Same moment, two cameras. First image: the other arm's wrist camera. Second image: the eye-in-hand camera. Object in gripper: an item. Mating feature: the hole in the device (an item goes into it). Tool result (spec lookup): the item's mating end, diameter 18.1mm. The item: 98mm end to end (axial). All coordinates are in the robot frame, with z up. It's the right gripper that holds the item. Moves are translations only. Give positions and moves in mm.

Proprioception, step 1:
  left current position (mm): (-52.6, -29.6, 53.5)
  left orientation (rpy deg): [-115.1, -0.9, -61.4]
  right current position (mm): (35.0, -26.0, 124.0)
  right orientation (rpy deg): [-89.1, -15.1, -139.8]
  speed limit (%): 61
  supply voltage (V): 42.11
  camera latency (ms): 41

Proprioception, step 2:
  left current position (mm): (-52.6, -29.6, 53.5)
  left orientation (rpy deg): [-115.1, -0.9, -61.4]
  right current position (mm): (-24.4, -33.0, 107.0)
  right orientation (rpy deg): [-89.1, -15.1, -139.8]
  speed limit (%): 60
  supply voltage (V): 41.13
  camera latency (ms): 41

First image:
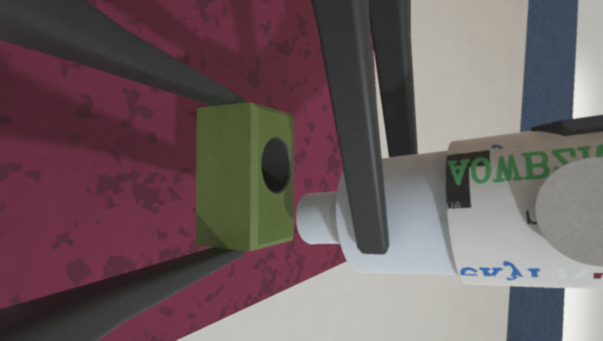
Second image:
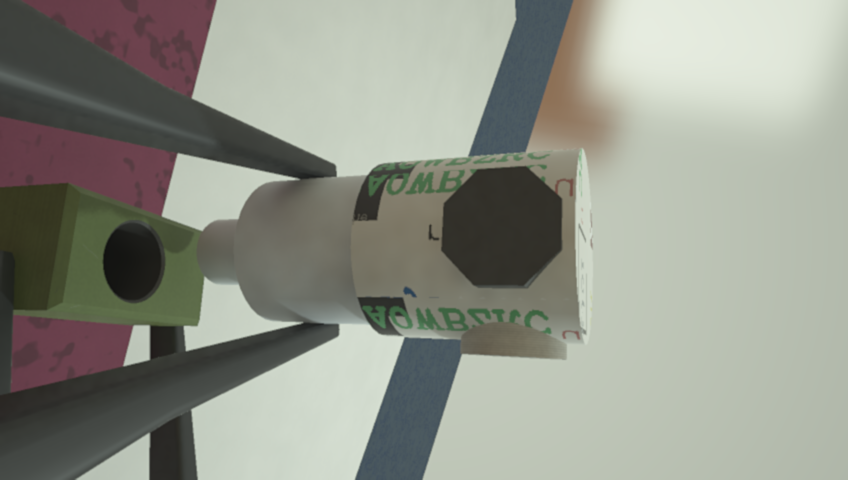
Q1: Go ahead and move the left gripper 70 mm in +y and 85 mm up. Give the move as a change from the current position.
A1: (0.0, 70.0, 85.0)
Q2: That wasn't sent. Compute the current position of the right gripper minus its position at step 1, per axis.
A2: (-59.4, -7.0, -17.0)
